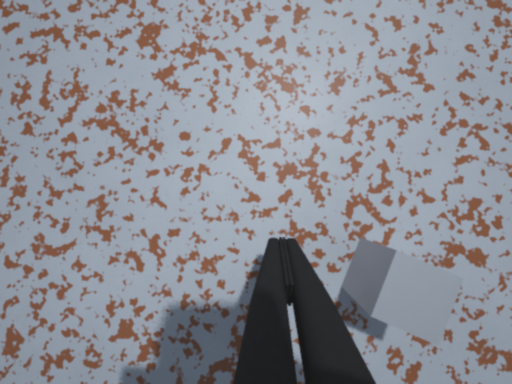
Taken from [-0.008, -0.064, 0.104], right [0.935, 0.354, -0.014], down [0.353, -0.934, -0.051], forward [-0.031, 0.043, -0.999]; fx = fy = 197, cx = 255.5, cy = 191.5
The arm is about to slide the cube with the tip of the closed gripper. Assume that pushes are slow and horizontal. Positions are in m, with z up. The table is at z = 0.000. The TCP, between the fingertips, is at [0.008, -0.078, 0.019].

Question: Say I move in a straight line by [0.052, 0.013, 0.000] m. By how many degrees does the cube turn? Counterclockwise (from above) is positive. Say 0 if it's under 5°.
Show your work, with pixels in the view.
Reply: The push goes from [281, 246] to [407, 261].
In the view, it goes mostly right.
The center of mass is at [393, 282]. Projected to the push's height, it's at [401, 287].
The push's line passes above the center of mass.
Pushing right, above the center of mass, turns it clockwise.
Answer: -26

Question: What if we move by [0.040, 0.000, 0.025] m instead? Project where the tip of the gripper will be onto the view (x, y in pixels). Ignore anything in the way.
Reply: [418, 314]

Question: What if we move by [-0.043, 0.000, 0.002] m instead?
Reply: [187, 210]
